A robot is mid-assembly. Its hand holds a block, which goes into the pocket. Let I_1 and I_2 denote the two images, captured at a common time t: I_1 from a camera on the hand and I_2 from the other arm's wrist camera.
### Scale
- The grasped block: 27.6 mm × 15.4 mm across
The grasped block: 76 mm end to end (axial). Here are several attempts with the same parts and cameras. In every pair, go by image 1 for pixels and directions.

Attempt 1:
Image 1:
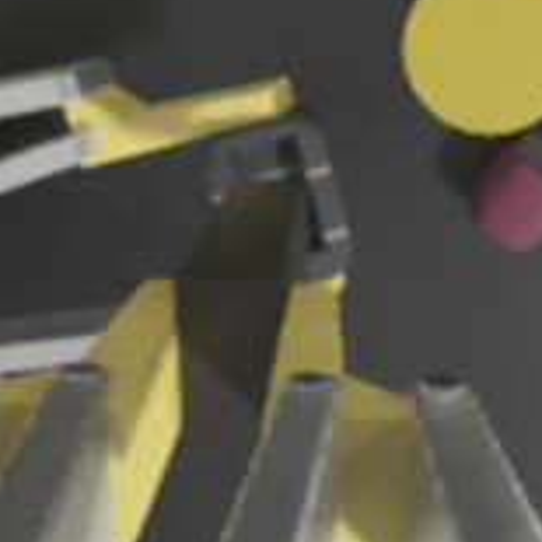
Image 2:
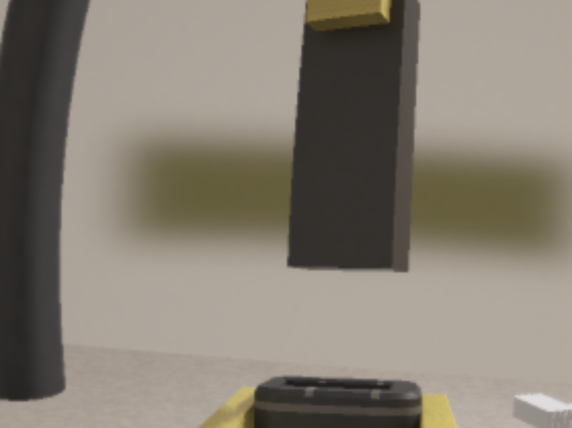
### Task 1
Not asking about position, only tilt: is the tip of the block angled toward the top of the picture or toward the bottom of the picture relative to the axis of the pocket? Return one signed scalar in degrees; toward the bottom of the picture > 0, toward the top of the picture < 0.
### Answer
0

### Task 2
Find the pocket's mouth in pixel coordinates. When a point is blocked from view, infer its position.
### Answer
(275, 201)

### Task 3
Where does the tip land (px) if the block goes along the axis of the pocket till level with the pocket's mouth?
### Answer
(281, 211)

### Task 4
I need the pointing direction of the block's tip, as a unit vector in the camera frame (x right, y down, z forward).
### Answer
[-0.02, -0.22, 0.98]

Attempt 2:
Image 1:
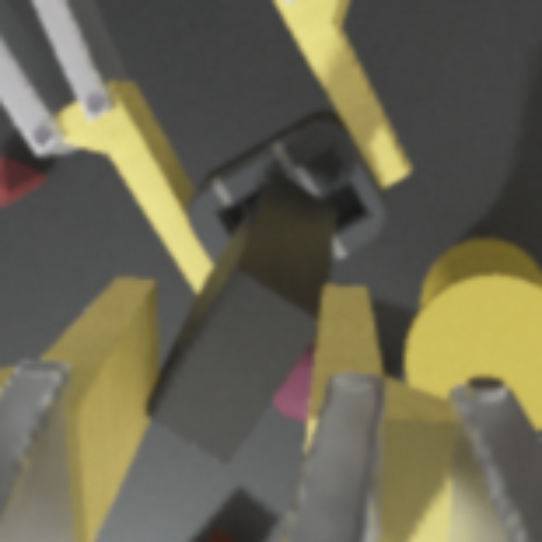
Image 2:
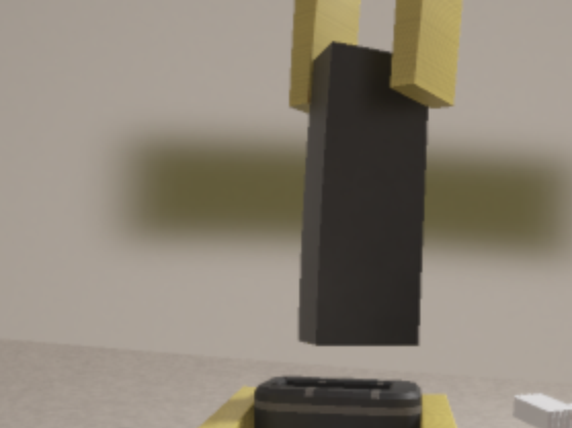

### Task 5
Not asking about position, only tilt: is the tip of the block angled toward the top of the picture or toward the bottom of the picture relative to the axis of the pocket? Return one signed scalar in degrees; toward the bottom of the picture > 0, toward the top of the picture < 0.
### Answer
0

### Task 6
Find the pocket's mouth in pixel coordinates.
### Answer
(293, 213)

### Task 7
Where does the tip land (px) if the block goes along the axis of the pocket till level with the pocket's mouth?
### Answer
(275, 230)

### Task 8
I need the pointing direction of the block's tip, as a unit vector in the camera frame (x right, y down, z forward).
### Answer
[-0.02, -0.22, 0.98]

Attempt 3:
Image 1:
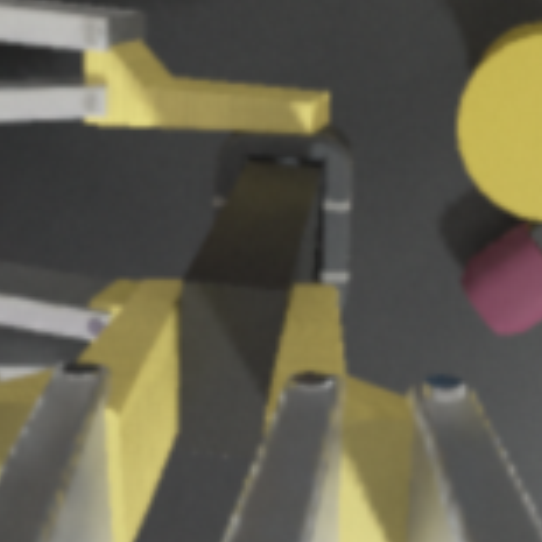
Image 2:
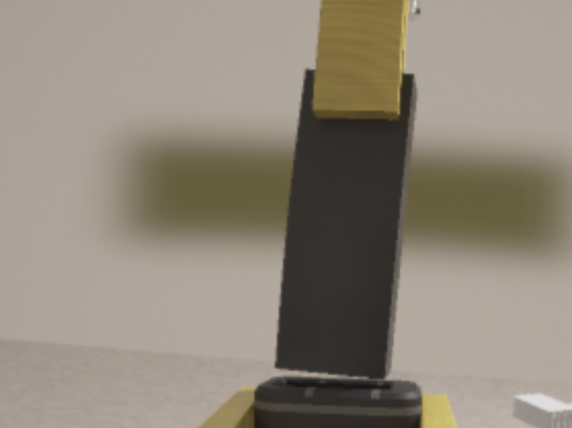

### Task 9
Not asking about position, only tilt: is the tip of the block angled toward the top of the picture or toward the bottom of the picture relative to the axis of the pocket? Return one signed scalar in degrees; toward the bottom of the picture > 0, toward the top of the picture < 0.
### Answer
-3

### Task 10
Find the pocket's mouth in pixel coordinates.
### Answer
(282, 224)

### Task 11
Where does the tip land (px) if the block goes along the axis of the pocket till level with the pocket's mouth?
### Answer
(281, 224)

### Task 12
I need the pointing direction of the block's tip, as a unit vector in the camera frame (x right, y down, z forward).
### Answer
[0.01, -0.27, 0.96]

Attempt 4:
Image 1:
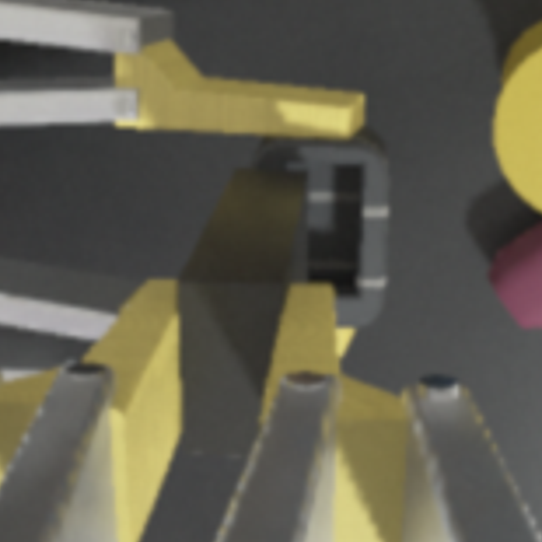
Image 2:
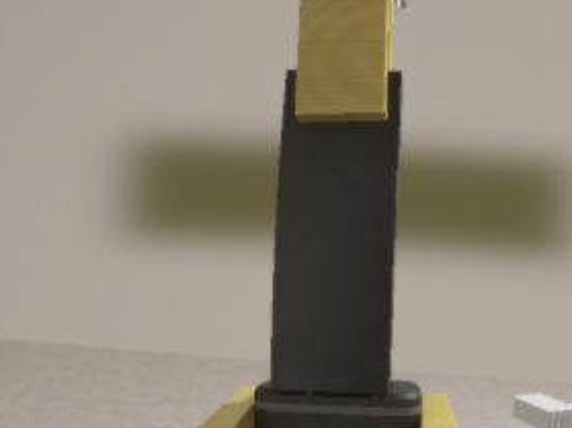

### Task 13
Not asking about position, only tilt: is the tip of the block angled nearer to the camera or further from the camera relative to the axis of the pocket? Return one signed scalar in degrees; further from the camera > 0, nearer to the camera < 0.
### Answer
0

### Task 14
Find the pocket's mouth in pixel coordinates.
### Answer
(320, 230)

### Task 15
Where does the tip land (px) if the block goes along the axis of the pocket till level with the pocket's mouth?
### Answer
(271, 232)

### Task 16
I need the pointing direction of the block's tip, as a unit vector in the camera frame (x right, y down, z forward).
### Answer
[-0.02, -0.25, 0.97]
